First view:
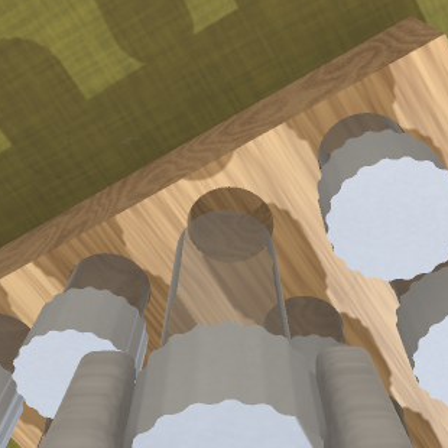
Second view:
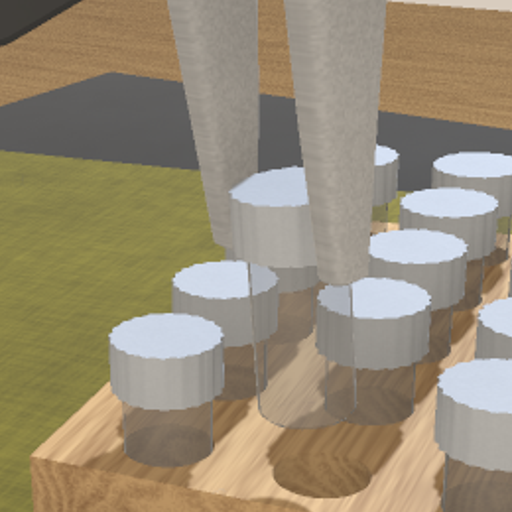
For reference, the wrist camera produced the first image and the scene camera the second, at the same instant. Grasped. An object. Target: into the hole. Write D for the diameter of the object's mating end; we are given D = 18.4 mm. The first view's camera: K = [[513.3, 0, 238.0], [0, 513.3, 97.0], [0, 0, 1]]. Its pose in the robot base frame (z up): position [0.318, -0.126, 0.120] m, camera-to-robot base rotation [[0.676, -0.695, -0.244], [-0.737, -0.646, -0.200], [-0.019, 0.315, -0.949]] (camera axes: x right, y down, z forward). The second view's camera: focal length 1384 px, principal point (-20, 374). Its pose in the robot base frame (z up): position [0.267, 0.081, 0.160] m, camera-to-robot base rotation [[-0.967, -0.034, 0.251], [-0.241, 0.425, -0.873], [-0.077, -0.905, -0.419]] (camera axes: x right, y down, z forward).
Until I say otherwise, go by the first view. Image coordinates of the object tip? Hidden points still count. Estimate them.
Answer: (225, 251)
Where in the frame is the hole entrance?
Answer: (230, 225)
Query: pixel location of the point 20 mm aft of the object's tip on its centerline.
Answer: (225, 324)
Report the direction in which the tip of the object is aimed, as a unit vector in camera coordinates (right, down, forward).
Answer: [-0.03, -0.26, 0.97]
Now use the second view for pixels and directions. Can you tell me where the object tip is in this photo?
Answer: (307, 409)
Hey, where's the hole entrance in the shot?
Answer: (321, 474)
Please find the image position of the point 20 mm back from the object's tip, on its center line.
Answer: (301, 313)
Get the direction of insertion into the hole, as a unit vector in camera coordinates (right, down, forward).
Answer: [0.08, 0.90, 0.42]
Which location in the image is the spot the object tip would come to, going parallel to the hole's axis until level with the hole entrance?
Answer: (305, 481)
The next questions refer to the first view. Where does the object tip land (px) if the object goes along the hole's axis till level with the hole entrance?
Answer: (228, 208)
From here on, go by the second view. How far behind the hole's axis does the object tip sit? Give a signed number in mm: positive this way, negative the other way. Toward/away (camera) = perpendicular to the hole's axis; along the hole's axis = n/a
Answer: -3.2
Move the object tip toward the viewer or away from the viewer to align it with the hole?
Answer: Away
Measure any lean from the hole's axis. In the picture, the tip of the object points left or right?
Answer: right
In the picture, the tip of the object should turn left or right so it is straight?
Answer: left
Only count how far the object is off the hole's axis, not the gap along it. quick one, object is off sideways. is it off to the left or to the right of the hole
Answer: to the left
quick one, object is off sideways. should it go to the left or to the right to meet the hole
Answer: to the right
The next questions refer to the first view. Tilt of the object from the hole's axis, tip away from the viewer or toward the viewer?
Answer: Away
